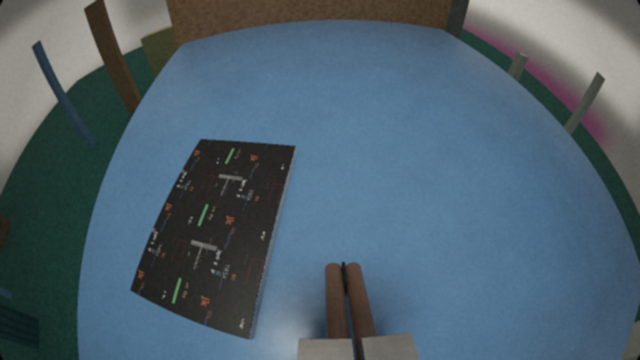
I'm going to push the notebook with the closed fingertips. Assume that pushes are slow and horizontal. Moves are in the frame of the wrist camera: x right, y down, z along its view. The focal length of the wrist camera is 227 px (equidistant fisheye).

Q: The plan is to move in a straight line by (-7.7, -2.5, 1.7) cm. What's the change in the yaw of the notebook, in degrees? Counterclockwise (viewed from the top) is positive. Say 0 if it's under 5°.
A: 0
